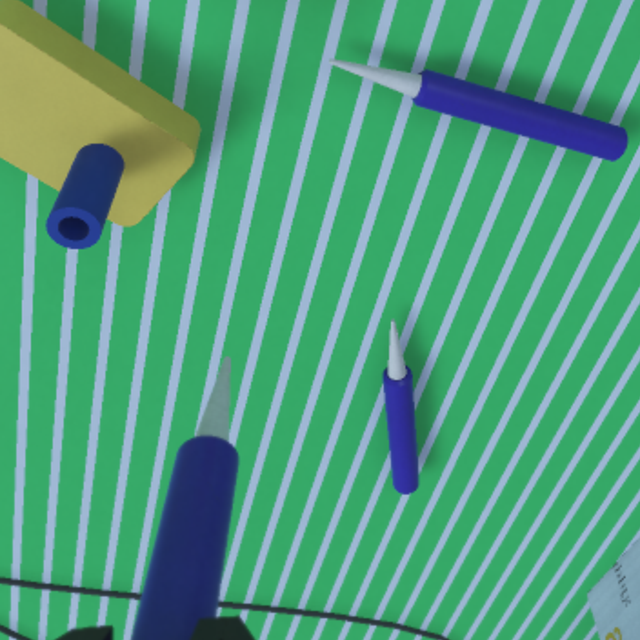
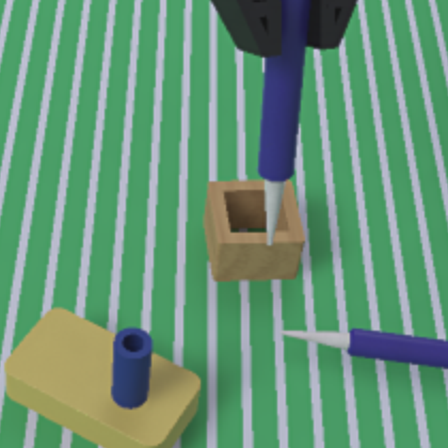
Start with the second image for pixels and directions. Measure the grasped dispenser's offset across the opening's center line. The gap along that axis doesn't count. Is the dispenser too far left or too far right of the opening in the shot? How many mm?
Right, 31 mm

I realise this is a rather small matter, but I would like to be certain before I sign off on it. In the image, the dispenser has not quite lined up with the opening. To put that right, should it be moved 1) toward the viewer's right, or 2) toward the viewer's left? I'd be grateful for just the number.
2

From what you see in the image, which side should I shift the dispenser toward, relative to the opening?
The left

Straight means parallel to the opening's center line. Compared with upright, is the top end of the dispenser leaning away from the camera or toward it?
away

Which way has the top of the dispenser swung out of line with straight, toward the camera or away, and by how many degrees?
Away from the camera, 8°

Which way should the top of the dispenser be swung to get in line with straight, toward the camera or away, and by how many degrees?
Toward the camera, 8°

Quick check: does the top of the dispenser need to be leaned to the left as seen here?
No.

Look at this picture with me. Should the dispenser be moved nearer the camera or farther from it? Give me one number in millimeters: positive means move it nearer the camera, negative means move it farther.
+9 mm

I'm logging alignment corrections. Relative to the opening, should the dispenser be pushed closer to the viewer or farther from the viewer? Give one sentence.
It should be pushed closer to the viewer.
